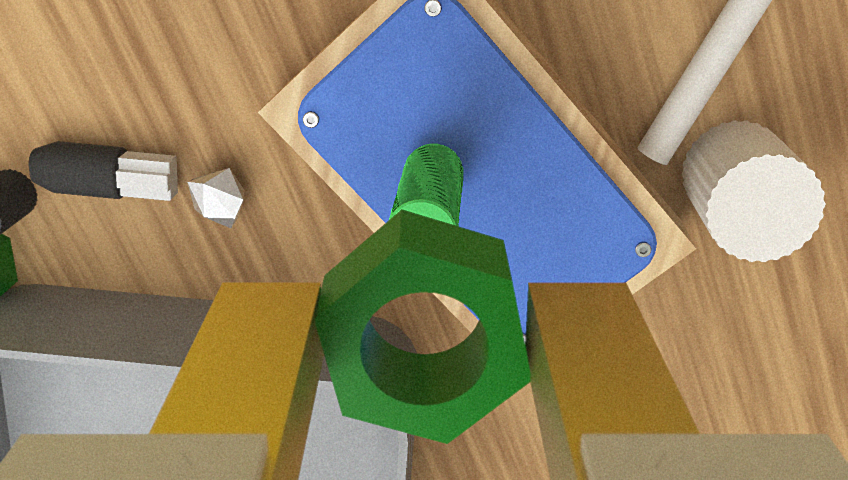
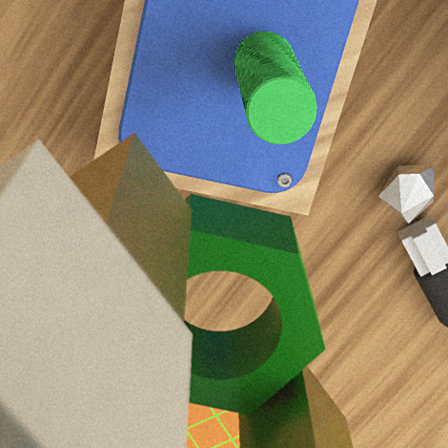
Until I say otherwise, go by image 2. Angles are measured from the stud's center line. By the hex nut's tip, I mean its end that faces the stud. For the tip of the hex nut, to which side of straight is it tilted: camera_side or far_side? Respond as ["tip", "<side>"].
["tip", "far_side"]
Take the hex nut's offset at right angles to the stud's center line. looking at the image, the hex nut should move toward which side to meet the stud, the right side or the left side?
the right side
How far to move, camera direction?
1 mm toward the camera.
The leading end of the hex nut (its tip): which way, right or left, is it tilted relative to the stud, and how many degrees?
Right, 2°
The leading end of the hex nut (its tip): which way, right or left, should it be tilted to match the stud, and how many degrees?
Left, 2°
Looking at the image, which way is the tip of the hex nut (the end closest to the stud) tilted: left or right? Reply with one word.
right
